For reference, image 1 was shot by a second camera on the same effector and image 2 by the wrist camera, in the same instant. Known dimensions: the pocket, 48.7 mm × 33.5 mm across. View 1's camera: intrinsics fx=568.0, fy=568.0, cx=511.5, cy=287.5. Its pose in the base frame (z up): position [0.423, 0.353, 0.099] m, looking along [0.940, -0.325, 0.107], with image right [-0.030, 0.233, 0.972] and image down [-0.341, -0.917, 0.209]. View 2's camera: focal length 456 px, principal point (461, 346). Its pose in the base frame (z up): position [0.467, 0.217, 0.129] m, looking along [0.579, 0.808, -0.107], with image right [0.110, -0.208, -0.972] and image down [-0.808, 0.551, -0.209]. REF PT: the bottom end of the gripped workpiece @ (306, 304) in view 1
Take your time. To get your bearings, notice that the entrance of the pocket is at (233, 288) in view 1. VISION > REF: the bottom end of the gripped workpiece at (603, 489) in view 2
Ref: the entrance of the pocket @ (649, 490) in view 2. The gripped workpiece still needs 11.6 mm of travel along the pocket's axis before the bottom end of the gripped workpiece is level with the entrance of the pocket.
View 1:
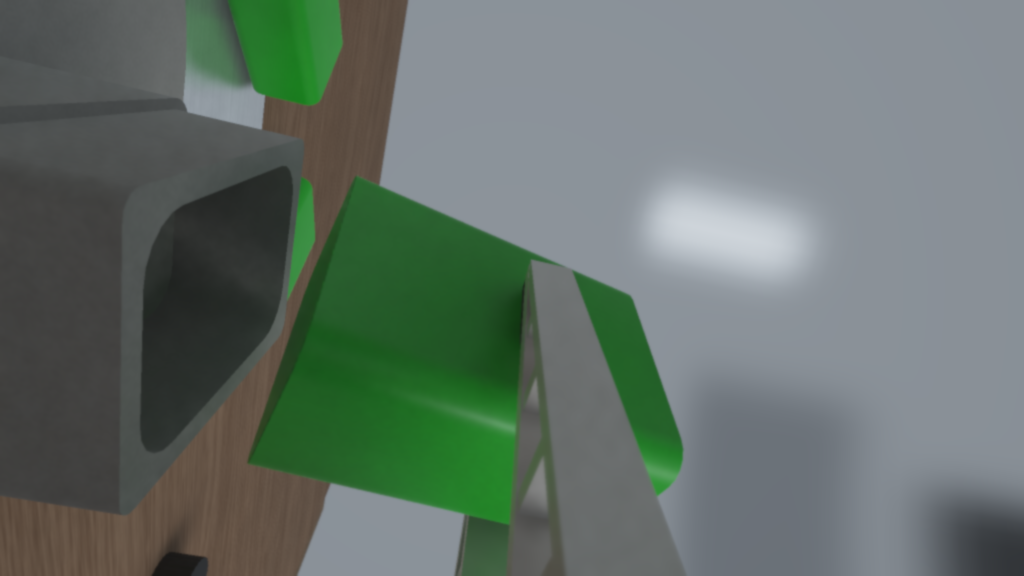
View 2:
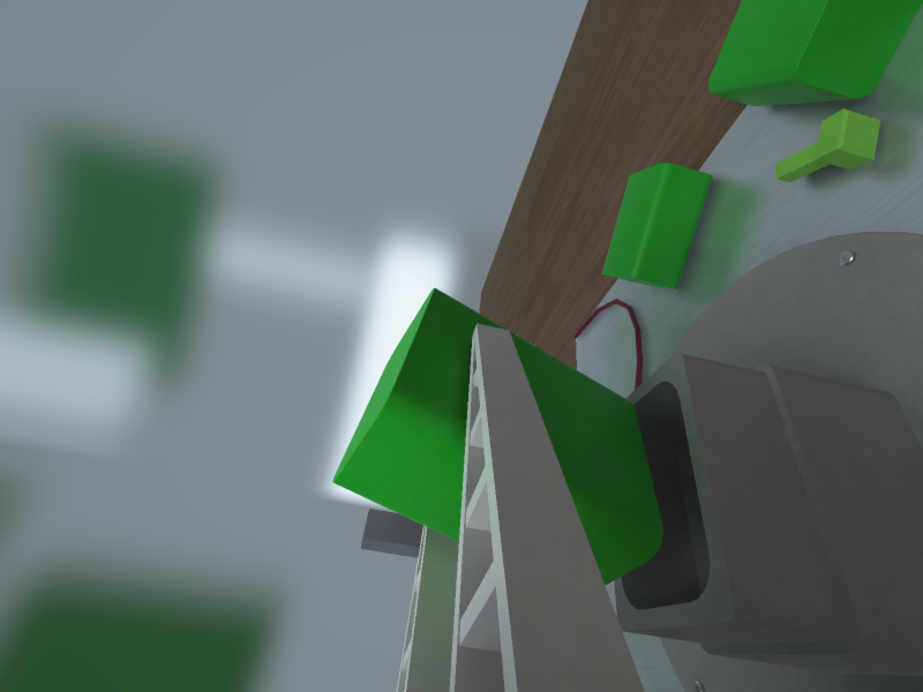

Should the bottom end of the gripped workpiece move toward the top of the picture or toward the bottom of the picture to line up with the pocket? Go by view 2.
Up

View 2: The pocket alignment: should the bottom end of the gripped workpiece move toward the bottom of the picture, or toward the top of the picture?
Up

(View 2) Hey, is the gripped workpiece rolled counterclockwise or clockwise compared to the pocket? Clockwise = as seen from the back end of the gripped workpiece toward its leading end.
Counterclockwise

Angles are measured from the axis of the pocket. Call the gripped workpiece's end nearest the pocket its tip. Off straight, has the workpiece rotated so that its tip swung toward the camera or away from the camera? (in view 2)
Away from the camera

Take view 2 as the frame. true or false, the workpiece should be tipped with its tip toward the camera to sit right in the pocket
true

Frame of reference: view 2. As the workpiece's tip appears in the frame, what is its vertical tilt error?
Tip tilted down

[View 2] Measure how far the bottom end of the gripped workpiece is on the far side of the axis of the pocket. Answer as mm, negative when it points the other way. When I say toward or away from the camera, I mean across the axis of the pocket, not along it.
-0.2
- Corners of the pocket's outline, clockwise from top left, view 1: (144, 220), (296, 159), (278, 322), (138, 479)
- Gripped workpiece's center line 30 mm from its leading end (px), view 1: (480, 363)
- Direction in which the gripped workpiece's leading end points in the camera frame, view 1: [-0.87, -0.35, -0.36]
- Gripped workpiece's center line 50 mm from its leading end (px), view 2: (417, 390)
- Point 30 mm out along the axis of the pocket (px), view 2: (529, 467)
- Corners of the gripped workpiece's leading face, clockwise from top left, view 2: (562, 452), (631, 392), (669, 549), (570, 605)
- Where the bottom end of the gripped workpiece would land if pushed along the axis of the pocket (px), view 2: (649, 498)
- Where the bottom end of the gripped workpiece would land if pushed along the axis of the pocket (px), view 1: (229, 288)

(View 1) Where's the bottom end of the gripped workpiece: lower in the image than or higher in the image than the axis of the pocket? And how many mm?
Lower, 0.3 mm

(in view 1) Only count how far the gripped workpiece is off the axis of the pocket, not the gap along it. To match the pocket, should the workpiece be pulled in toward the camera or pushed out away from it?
Pushed out

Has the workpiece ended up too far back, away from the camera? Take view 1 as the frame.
No
